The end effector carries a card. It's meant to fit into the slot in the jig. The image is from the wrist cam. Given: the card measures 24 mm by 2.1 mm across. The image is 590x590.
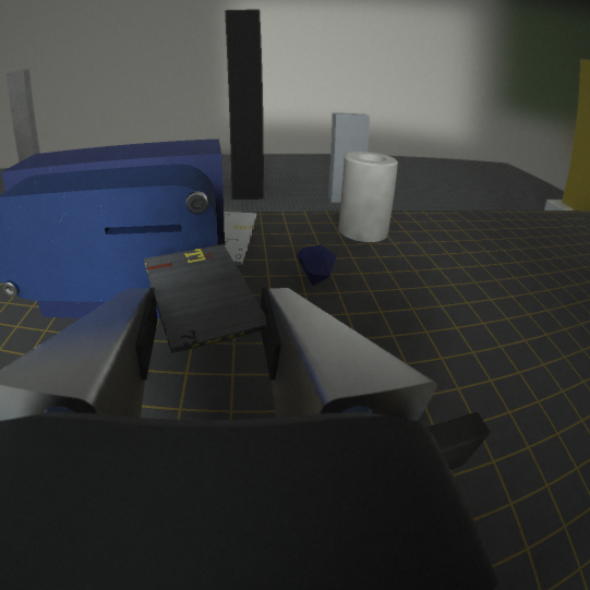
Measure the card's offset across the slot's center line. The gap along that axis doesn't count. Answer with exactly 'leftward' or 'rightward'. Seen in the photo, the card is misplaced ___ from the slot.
rightward

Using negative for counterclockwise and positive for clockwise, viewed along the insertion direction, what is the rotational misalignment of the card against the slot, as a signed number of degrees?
+3°

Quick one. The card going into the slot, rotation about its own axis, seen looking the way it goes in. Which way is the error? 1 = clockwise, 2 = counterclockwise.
1

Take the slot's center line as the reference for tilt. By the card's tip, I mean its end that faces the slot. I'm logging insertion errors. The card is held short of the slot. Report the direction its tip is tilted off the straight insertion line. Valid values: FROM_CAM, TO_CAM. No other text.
TO_CAM

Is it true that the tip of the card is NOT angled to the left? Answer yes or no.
no
